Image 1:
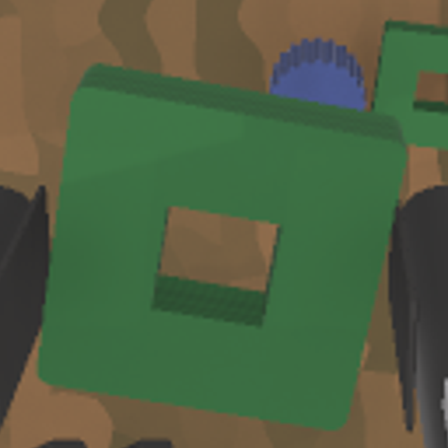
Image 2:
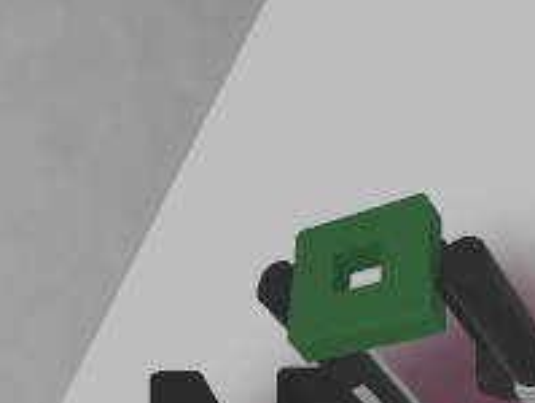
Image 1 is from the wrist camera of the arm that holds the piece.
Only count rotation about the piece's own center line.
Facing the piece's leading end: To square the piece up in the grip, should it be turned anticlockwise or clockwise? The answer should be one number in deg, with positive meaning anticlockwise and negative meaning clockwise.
-11
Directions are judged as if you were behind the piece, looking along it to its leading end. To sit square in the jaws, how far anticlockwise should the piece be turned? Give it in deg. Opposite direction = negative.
+11
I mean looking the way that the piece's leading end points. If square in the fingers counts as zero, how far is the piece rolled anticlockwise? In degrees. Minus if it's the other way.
-11
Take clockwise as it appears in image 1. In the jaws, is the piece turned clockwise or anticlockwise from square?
Clockwise
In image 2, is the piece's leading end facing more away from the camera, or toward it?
Toward
